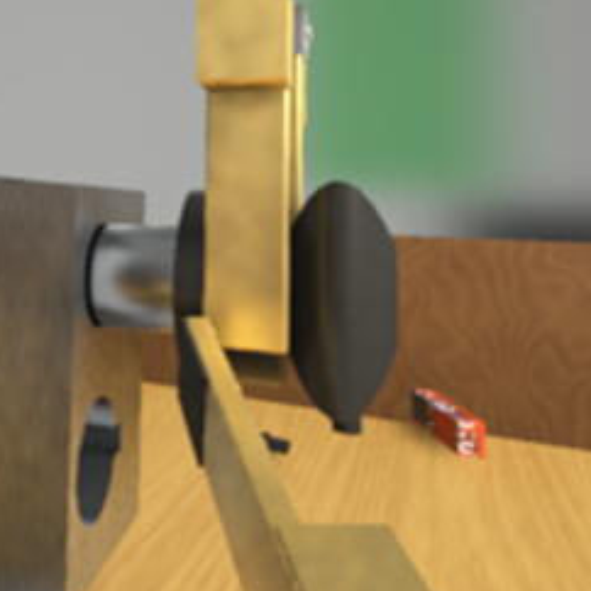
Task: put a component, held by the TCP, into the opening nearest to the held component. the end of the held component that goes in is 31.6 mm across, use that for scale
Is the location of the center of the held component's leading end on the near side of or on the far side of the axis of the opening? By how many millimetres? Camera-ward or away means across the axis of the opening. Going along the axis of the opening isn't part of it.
Unclear from this view: somewhere between 5 mm to the near side and 6 mm to the far side. A closer look or another angle would help.
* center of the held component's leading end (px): (106, 274)
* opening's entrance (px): (101, 275)
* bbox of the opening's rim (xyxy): [83, 223, 117, 328]
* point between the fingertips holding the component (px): (258, 330)
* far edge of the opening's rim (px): (116, 276)
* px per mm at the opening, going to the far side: 1.0
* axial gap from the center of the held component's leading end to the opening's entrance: 1 mm
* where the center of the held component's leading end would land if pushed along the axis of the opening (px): (103, 274)
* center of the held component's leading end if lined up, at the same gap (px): (104, 275)
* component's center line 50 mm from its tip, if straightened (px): (271, 285)
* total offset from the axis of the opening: 2 mm
